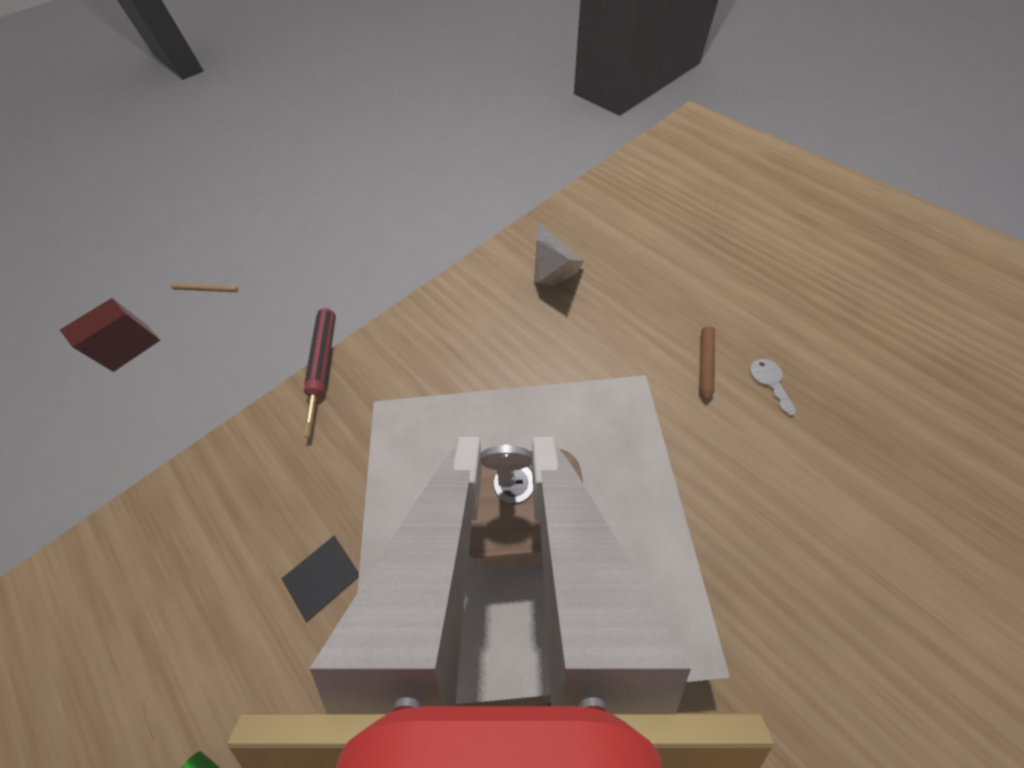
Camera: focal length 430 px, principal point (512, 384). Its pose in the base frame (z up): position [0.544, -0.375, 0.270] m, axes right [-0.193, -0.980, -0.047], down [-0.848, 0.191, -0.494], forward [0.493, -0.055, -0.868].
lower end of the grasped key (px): (507, 485)
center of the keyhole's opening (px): (514, 482)
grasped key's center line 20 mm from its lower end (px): (506, 471)
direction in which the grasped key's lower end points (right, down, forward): [0.00, 0.52, 0.85]
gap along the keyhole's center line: 3.9 mm
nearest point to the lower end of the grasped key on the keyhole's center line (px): (513, 479)
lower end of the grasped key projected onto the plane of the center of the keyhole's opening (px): (507, 488)
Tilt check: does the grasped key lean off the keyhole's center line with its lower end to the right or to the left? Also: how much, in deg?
3° left
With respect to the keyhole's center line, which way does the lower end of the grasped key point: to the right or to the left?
left
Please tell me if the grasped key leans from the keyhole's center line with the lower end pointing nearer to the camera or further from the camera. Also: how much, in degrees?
1° nearer
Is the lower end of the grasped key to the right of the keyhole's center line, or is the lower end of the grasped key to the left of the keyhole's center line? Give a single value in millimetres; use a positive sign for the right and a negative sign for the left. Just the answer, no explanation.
-3.6
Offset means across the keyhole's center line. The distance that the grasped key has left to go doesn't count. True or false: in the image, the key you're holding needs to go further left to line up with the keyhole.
False
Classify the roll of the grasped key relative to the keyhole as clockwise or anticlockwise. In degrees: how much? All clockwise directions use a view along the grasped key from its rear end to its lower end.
5° clockwise
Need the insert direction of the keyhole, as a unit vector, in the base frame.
[0.00, 0.00, -1.00]
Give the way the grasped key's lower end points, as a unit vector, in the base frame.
[-0.02, 0.05, -1.00]
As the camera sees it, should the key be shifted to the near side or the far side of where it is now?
the far side
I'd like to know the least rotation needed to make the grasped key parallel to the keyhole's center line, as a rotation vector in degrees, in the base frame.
[-3, -1, 0]
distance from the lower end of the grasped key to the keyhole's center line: 4.2 mm
